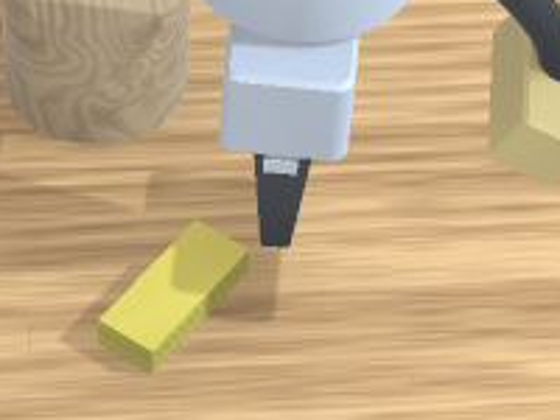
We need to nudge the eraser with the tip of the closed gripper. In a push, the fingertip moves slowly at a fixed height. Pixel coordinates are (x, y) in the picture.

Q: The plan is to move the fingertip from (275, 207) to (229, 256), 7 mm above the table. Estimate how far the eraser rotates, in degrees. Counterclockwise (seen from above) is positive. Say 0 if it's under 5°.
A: 0
